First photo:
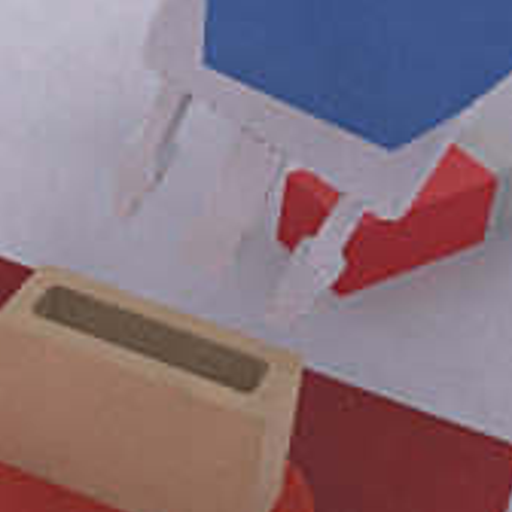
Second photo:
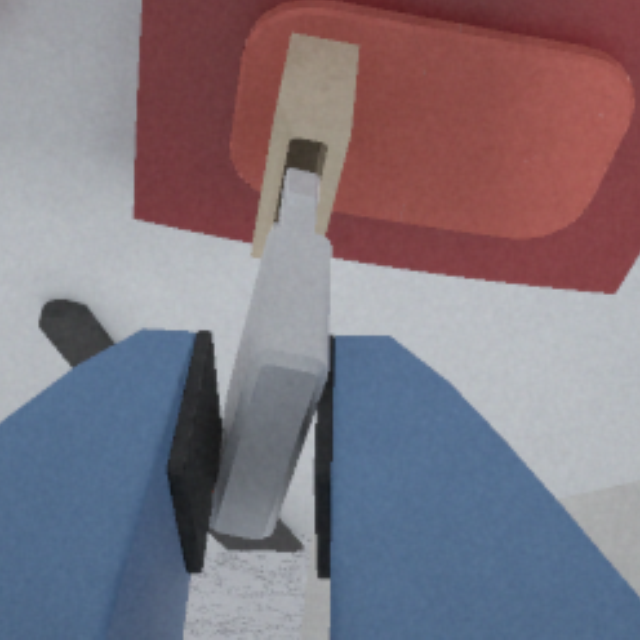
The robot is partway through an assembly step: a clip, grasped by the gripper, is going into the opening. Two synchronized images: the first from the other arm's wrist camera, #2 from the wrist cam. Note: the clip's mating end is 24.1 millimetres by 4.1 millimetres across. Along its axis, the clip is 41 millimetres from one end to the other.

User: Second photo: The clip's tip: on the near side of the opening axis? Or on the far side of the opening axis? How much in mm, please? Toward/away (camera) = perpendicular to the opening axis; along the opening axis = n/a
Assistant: Near side, 4.8 mm
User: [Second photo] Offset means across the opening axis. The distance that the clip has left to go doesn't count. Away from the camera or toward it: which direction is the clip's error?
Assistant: Toward the camera.
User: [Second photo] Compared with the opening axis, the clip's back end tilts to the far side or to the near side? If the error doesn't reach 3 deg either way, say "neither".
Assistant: Near side
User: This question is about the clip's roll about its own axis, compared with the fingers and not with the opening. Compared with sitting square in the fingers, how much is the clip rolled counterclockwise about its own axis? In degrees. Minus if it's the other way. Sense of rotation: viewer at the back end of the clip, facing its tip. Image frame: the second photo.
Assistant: -14.1
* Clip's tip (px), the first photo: (204, 259)
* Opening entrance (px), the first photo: (148, 337)
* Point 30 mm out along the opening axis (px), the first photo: (172, 93)
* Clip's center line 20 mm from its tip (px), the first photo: (280, 115)
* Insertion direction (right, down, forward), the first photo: [-0.09, 0.82, 0.56]
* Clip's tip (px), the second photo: (285, 238)
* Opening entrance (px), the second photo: (296, 200)
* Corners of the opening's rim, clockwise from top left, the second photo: (290, 136), (329, 143), (302, 256), (268, 250)
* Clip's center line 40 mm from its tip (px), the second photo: (262, 453)
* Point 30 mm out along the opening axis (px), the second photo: (270, 369)
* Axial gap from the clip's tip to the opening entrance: 11.7 mm
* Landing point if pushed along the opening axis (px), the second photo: (295, 177)
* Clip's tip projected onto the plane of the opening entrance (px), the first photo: (194, 347)
